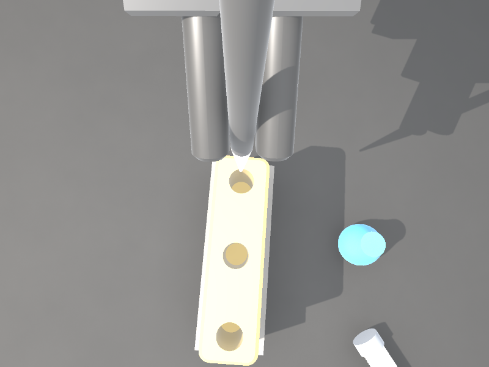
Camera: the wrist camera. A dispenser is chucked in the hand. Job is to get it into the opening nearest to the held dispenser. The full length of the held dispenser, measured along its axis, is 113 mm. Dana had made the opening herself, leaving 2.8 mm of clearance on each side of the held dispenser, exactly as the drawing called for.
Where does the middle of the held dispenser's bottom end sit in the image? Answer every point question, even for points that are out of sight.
(240, 170)
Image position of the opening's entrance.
(241, 181)
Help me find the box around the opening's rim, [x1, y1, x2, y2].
[228, 168, 253, 193]
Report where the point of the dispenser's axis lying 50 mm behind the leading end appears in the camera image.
(242, 132)
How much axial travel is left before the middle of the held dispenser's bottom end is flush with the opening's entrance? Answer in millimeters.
Can't tell exactly from nearly end-on: about 18 to 36 mm. A side view would settle it.
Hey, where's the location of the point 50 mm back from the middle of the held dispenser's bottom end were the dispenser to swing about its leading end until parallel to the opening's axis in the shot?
(241, 131)
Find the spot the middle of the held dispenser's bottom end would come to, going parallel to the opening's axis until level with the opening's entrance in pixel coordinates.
(240, 182)
